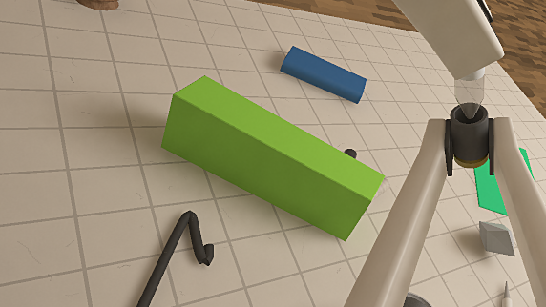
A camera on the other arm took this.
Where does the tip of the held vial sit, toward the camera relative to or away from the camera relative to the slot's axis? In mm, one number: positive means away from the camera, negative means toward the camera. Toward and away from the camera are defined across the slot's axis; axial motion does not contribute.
-4

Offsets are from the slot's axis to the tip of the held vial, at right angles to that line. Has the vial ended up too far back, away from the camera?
No

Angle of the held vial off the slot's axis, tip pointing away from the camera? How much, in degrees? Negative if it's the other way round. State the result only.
-2

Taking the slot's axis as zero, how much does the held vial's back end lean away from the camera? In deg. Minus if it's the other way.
2

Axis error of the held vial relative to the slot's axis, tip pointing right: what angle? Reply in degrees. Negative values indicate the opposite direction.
-1
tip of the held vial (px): (470, 116)
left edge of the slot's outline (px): (454, 114)
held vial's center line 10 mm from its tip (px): (469, 94)
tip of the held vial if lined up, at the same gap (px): (468, 109)
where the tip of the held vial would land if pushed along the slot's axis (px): (470, 121)
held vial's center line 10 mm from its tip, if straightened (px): (468, 95)
